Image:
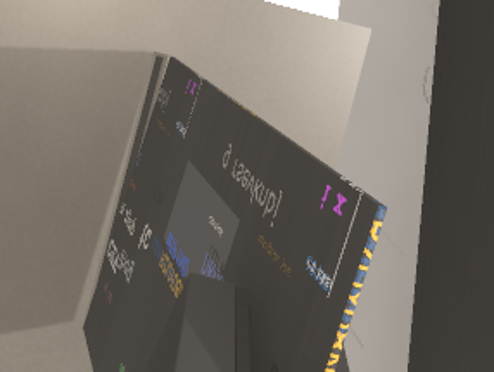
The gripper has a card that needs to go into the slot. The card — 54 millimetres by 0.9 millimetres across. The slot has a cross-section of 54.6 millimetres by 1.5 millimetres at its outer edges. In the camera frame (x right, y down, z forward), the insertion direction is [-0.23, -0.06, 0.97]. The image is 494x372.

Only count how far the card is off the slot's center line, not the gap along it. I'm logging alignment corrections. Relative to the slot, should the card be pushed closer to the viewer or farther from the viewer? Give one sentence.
It should be pushed farther from the viewer.
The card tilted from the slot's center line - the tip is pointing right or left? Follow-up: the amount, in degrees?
Left, 2°
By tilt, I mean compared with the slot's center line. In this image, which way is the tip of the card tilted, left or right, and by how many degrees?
Left, 2 degrees
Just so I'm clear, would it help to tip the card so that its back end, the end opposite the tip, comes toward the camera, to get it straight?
Yes
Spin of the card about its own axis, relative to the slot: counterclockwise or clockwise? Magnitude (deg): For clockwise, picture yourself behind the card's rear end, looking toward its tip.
Clockwise, 3°
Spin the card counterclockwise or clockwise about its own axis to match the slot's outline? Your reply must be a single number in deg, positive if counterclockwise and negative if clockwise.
3
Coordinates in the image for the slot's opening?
(125, 192)
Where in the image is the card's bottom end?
(128, 192)
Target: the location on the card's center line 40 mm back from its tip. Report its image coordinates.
(174, 280)
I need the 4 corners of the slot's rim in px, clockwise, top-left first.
(155, 60), (163, 61), (94, 324), (87, 323)
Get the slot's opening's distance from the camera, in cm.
16.2 cm
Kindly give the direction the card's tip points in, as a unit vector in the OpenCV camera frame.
[-0.29, -0.10, 0.95]
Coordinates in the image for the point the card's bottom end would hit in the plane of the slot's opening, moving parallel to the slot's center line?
(126, 186)
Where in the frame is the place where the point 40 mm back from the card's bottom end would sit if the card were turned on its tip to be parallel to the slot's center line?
(158, 270)
